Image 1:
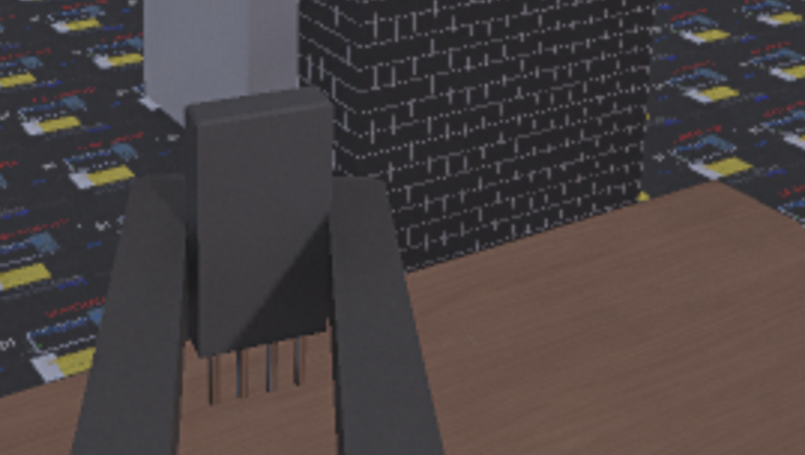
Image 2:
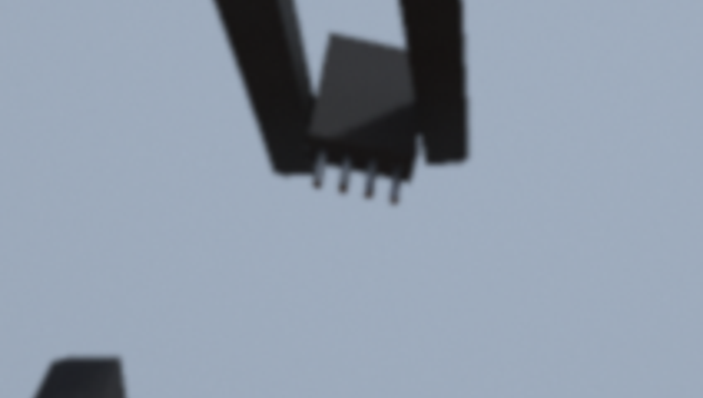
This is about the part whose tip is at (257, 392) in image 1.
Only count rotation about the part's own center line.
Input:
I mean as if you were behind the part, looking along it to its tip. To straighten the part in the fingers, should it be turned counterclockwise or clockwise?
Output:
clockwise
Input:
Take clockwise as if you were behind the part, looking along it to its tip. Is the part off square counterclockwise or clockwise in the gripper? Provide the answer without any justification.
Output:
counterclockwise
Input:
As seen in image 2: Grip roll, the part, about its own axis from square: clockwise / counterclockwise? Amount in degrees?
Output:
19° clockwise
